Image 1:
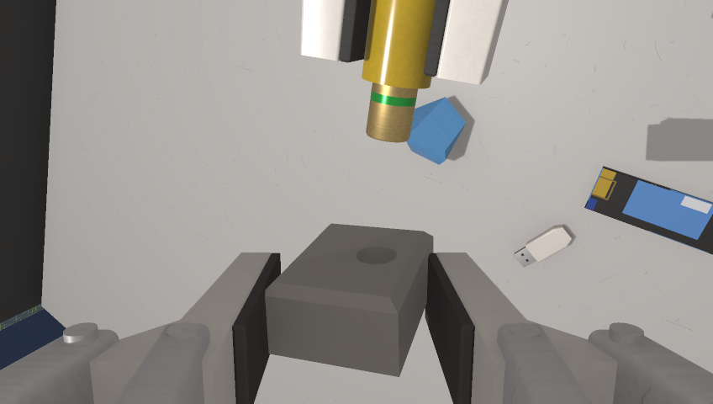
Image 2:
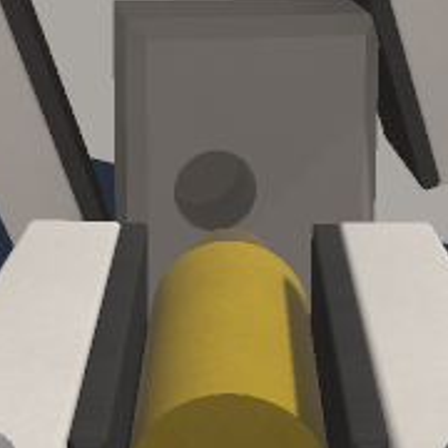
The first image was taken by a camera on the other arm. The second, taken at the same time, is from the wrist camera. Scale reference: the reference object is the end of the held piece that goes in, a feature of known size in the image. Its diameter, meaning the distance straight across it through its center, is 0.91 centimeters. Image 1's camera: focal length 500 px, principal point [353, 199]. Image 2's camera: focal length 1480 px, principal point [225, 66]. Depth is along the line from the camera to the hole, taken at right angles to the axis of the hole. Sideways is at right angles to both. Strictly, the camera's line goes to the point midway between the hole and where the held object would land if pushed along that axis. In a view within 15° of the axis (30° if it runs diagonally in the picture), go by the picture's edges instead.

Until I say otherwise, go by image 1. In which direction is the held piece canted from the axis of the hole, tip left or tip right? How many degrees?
left, 10°

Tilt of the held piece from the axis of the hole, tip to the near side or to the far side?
far side

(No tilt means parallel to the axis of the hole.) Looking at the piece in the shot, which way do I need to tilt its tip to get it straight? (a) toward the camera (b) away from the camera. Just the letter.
a

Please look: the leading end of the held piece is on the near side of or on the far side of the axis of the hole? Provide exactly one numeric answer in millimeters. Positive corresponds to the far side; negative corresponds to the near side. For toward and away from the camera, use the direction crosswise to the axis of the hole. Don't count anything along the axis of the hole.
-0.5

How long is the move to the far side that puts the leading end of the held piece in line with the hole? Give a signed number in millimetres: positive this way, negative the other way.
+0.5

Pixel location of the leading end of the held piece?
[387, 136]

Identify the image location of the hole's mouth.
[376, 254]

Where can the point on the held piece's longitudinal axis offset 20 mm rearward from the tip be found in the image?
[403, 34]

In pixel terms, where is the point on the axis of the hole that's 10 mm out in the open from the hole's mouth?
[374, 212]

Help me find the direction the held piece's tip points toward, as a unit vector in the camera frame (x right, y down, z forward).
[-0.12, 0.92, 0.37]

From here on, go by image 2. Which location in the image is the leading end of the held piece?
[229, 273]

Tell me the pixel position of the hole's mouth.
[215, 191]

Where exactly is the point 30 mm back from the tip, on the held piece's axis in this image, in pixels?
[228, 409]

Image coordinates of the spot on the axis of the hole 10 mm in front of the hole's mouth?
[231, 216]

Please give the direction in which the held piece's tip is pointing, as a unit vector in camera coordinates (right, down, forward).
[0.00, -0.20, 0.98]

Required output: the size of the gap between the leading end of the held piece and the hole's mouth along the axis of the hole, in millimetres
26.8 mm

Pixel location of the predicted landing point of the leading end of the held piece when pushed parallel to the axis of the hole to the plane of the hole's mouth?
[187, 195]

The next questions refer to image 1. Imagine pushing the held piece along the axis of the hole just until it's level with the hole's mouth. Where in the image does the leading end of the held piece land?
[390, 255]
